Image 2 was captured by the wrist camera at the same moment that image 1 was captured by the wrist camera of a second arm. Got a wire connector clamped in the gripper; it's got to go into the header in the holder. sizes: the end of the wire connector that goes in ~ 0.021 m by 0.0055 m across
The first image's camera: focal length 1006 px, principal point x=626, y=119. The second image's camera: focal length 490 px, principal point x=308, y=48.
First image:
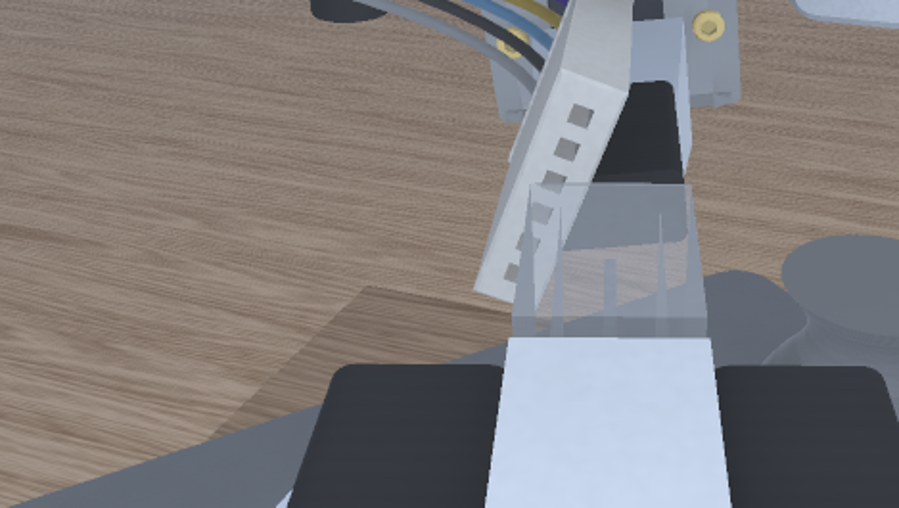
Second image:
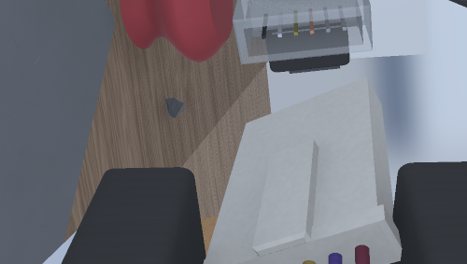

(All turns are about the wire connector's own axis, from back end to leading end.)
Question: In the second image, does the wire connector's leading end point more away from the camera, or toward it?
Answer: Away

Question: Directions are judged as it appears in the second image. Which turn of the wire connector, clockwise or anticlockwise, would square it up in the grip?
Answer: Clockwise
